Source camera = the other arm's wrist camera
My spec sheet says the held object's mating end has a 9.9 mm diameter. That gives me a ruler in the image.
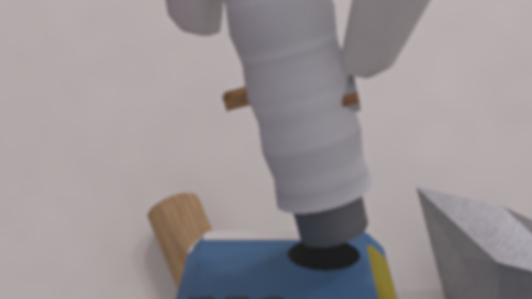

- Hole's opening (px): (323, 254)
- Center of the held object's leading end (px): (334, 232)
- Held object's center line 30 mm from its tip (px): (279, 12)
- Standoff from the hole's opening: 3.6 mm
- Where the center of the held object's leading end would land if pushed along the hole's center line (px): (333, 255)
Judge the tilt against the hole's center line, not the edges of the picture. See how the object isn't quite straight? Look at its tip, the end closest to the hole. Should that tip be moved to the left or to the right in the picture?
Left
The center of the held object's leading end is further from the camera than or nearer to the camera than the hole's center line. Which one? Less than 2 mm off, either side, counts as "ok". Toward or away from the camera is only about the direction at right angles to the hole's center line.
ok
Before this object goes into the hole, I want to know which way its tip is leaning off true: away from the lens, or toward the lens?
Toward the lens
